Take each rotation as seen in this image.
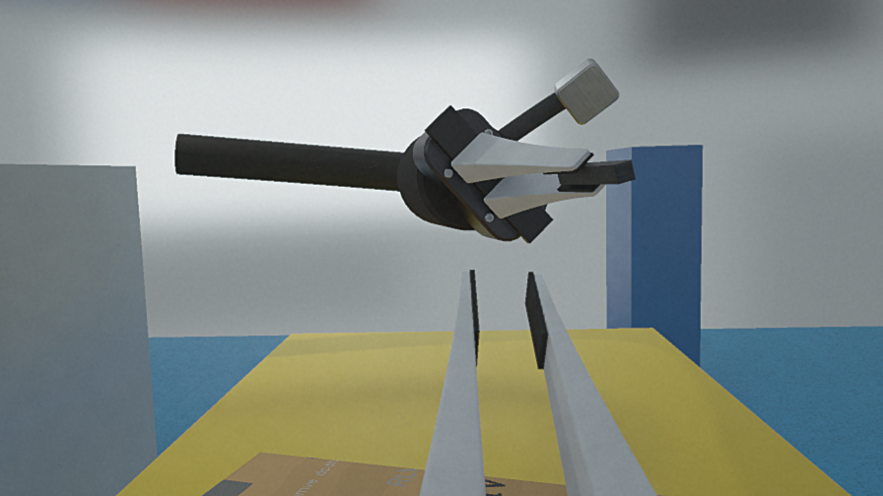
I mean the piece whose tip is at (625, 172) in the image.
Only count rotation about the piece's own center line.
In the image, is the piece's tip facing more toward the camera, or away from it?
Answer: toward
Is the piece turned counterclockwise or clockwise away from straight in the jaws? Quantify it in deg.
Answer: clockwise, 28.8°
